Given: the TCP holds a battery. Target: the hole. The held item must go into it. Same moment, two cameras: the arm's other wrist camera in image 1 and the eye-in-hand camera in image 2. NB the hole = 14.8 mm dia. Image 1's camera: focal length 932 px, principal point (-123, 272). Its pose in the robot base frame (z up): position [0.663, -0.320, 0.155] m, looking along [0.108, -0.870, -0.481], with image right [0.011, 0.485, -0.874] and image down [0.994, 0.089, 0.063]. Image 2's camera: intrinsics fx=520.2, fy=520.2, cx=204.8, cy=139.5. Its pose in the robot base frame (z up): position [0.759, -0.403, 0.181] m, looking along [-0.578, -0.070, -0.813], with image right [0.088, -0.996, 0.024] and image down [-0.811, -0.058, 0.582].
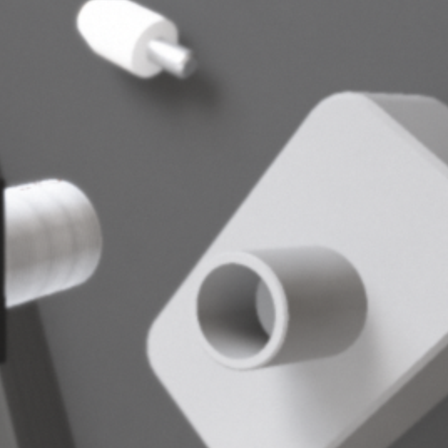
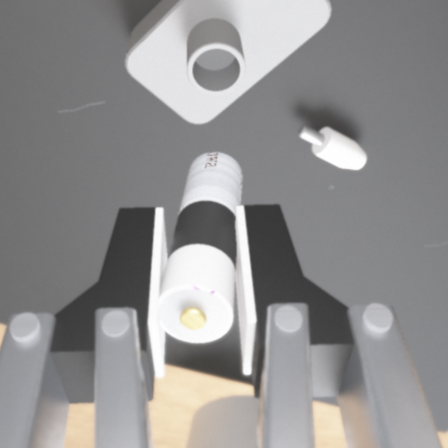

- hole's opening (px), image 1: (234, 311)
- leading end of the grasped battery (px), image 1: (60, 233)
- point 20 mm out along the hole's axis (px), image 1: (136, 322)
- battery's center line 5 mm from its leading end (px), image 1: (34, 240)
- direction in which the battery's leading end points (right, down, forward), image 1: [0.79, -0.20, 0.57]
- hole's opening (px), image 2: (216, 70)
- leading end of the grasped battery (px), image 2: (215, 174)
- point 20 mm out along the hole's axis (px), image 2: (219, 104)
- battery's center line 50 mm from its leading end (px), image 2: (193, 316)
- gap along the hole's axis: 34 mm
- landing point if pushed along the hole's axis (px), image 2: (211, 107)
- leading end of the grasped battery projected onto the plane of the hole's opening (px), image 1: (238, 223)

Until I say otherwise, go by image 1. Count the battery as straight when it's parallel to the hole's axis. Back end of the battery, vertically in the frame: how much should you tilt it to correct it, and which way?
9°, up

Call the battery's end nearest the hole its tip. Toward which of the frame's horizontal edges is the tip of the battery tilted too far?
Toward the top edge

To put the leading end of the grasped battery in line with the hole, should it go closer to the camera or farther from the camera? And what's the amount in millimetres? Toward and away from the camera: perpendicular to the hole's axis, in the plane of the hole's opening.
farther, 2 mm

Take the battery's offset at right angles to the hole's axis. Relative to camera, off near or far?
Near

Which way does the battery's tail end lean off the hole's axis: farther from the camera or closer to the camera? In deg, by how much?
closer, 6 degrees

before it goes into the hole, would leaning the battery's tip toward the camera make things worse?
no
